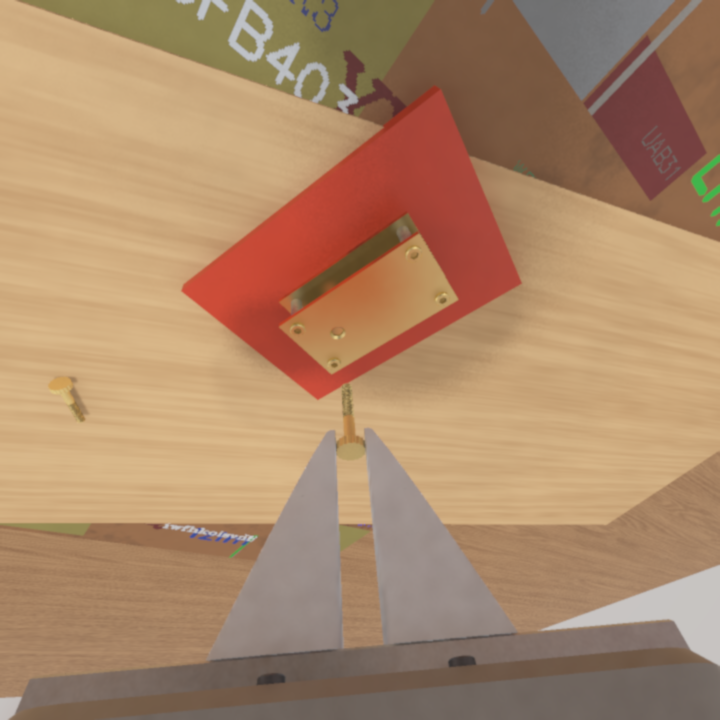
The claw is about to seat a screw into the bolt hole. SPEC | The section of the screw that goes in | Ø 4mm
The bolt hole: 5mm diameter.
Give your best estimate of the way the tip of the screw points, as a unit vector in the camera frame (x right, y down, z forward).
[-0.07, -0.67, 0.74]
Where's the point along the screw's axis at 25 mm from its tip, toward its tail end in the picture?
(350, 442)
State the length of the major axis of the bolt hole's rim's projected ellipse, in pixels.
11 px
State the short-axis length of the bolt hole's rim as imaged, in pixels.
9 px
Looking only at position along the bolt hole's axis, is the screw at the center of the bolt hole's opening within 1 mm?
No
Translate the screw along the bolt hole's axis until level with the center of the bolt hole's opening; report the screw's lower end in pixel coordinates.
(337, 330)
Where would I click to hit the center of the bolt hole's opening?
(337, 333)
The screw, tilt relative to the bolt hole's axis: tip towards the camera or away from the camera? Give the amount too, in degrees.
Away, 2°
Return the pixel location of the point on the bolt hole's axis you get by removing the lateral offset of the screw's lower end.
(347, 389)
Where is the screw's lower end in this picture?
(346, 386)
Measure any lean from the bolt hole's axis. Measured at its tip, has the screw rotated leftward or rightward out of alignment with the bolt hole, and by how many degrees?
Rightward, 4°
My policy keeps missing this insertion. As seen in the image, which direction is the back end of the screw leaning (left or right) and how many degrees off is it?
Left, 4 degrees
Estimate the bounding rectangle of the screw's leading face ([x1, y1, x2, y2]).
[341, 383, 351, 390]
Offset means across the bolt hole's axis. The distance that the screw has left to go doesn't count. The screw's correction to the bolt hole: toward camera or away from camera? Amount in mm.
Away from camera, 1.6 mm.
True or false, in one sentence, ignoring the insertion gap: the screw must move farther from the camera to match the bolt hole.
True, it must move farther from the camera.
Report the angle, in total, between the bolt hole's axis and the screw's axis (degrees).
4°
